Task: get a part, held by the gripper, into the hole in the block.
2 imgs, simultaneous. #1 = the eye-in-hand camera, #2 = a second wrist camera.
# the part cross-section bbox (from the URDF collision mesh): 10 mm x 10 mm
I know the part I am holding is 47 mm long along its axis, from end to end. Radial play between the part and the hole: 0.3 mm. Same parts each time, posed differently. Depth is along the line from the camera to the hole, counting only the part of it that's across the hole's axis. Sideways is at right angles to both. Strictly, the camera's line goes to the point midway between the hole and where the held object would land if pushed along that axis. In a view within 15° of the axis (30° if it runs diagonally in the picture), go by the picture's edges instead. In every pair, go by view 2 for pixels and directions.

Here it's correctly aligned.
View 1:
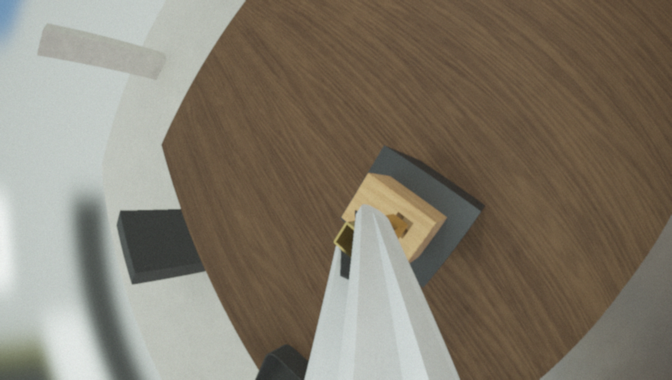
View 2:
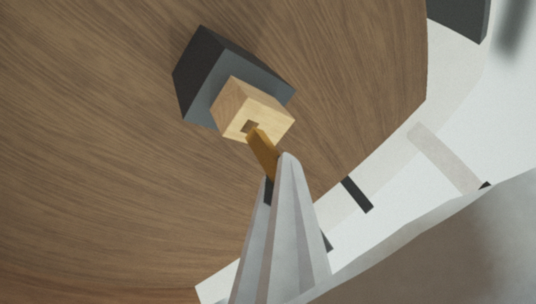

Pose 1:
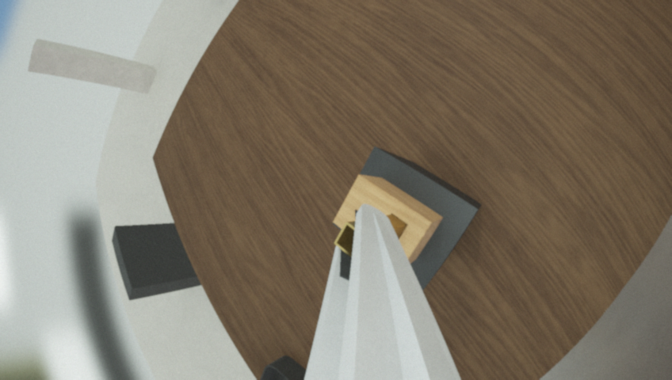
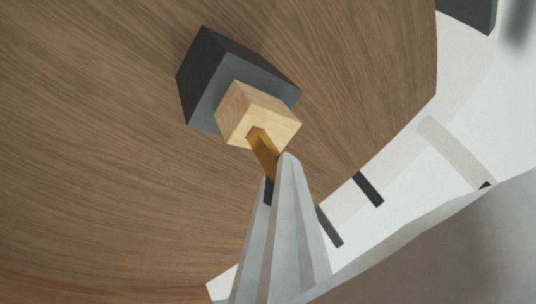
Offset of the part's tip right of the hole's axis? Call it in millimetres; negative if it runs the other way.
0.1
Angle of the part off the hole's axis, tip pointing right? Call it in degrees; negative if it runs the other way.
0
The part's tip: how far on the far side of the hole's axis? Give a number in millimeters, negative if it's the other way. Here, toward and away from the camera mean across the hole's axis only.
0.1
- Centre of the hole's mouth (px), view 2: (254, 133)
